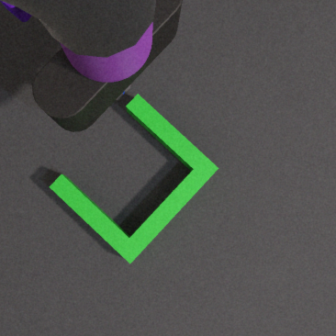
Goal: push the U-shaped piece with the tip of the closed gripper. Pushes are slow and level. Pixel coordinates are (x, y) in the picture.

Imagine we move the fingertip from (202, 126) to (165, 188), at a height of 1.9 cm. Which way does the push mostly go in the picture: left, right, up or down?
down

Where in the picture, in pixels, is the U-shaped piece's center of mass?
(144, 187)

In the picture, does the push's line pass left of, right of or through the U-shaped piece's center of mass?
Right of it

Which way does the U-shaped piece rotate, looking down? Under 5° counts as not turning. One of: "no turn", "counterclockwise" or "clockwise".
clockwise
